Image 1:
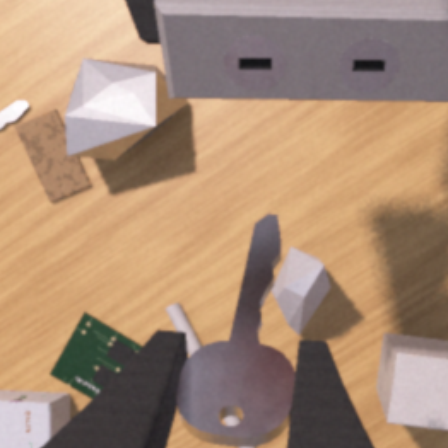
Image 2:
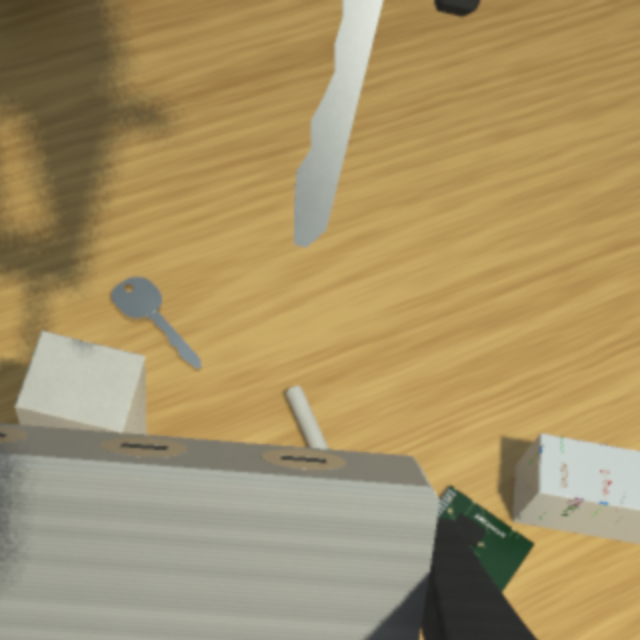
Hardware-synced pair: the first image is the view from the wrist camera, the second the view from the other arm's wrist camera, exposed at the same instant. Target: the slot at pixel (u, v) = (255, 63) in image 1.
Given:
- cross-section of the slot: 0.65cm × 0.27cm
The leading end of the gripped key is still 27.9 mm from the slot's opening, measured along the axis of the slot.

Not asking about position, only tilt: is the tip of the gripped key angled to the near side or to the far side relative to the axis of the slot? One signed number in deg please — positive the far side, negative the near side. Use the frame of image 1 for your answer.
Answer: 2

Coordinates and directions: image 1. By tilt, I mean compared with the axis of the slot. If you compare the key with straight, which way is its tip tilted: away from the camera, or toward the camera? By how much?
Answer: Away from the camera, 2 degrees

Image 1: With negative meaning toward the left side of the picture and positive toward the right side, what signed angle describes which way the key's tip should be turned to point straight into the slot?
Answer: -9°

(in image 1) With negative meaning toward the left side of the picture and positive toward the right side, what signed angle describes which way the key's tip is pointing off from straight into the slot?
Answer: +9°

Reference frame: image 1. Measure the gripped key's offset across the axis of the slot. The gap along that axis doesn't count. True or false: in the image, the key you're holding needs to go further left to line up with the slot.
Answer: True

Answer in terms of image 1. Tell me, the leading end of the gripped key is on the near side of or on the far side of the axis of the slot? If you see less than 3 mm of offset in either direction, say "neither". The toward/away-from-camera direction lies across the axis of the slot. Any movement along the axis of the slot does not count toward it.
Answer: far side

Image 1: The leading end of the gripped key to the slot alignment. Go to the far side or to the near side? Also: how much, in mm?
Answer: near side, 14 mm
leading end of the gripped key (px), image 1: (272, 218)
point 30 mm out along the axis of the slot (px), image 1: (257, 170)
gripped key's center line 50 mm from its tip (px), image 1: (228, 437)
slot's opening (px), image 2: (303, 459)
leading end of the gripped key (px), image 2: (300, 245)
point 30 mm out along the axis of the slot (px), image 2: (323, 232)
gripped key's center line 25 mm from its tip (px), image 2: (346, 52)
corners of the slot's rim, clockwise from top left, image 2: (281, 455), (326, 459), (326, 463), (281, 459)
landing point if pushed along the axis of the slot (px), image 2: (285, 437)
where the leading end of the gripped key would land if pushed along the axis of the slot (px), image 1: (270, 122)

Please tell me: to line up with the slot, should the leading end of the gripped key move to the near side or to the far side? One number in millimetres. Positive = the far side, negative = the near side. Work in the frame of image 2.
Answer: -14

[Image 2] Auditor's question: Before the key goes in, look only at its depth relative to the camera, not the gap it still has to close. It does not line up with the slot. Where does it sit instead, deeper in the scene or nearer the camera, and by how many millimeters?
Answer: Deeper in the scene, 14 mm
